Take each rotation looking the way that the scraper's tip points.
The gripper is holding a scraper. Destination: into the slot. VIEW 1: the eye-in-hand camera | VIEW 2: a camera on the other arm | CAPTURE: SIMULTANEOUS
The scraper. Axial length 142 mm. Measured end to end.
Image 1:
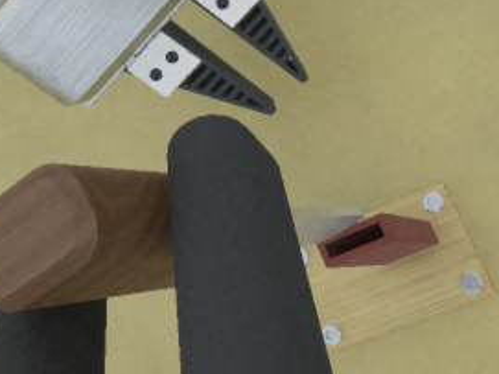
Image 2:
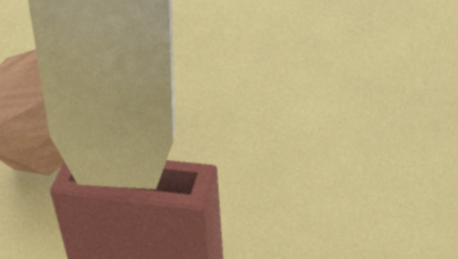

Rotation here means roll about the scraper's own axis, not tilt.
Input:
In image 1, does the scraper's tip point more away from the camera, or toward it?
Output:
Away
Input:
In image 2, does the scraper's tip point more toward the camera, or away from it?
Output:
Away
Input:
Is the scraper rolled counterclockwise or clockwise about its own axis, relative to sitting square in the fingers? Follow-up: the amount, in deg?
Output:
0°
